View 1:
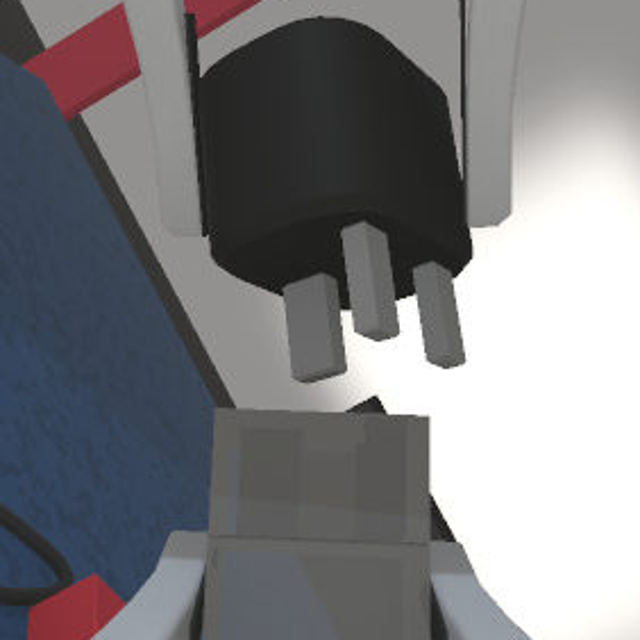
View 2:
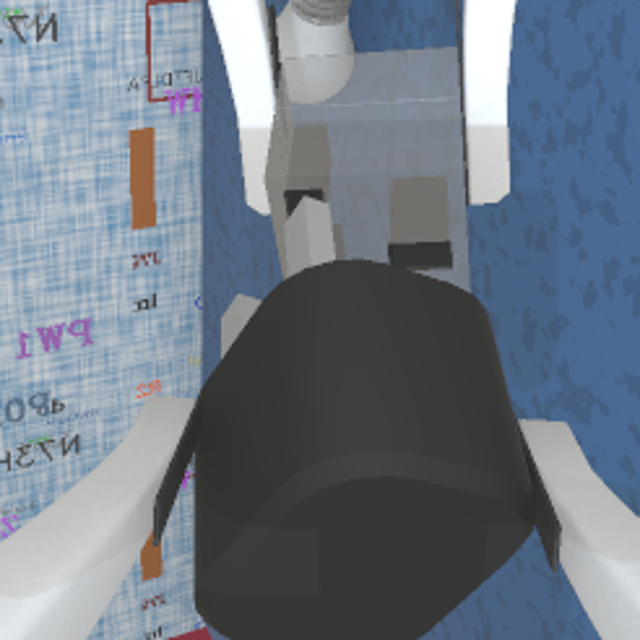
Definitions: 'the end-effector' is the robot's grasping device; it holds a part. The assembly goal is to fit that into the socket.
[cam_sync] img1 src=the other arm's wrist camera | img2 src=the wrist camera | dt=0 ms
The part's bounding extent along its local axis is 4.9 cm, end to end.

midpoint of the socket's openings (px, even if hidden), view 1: [318, 433]
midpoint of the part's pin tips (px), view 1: [360, 366]
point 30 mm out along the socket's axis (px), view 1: [323, 254]
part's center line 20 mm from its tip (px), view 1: [345, 247]
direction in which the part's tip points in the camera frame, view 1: [0.09, 0.94, -0.33]
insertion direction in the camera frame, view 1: [-0.04, 0.96, -0.28]
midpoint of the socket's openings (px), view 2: [373, 258]
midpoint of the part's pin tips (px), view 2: [328, 278]
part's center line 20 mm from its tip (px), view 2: [340, 383]
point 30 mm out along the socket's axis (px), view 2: [367, 406]
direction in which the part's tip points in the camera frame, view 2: [-0.07, -0.67, 0.74]
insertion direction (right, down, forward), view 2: [0.07, -0.65, 0.76]
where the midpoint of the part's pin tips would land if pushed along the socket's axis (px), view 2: [332, 234]
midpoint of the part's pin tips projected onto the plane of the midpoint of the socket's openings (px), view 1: [359, 428]
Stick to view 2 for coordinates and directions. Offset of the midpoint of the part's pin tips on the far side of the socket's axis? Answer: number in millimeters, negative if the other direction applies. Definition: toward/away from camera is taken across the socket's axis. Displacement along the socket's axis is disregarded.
-4.7
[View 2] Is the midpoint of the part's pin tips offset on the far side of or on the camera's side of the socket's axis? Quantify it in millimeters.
4.7 mm to the camera's side
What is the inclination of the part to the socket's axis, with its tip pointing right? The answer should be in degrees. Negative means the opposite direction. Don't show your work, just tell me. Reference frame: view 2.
-8.1
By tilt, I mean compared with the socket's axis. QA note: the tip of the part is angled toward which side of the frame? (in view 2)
Left
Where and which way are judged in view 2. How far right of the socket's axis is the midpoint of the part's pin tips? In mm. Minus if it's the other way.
-6.8
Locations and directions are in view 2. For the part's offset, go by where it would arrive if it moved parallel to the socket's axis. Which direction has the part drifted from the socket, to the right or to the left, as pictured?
It has drifted to the left.
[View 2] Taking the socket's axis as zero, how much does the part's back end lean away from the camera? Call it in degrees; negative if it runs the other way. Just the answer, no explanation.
+1.6
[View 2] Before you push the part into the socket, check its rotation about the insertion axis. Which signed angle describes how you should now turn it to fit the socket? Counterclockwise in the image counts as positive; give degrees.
+34.5°
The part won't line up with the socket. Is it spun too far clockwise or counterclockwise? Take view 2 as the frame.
It's spun 34.5° too far clockwise.
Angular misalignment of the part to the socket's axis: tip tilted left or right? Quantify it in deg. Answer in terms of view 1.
7.9° right
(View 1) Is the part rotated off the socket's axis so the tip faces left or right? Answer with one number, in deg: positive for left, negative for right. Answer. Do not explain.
-7.9
